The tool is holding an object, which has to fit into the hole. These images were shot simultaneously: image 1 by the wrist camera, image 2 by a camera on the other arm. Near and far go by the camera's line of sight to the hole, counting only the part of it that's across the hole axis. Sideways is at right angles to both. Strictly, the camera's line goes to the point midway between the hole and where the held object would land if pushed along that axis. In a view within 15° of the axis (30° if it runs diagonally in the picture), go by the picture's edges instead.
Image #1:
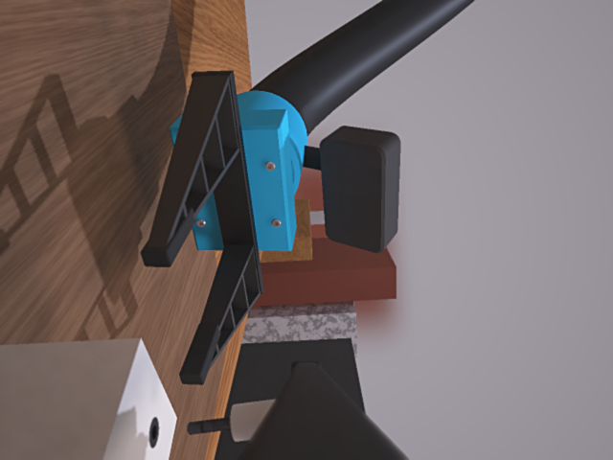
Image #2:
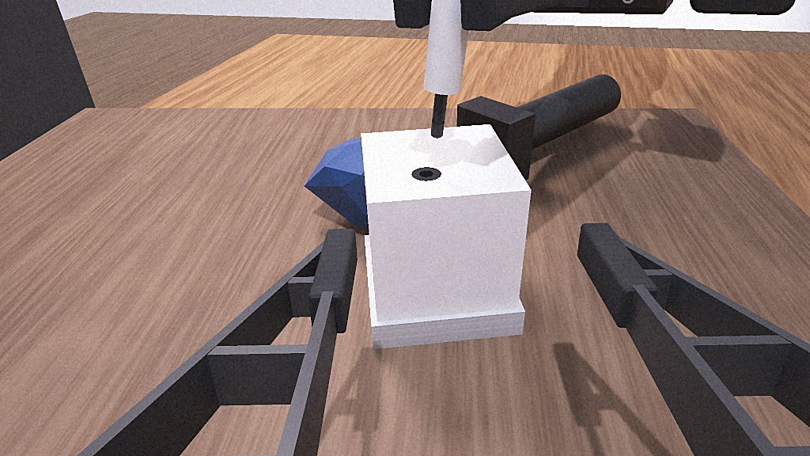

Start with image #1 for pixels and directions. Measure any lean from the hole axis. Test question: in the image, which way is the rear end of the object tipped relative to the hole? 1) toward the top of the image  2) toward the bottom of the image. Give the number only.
1

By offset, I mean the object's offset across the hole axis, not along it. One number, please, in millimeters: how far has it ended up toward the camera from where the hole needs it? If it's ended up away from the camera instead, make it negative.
+3 mm

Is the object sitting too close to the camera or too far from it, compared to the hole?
Too close

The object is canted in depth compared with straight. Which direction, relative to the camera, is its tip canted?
Away from the camera

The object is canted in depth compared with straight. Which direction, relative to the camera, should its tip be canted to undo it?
Toward the camera
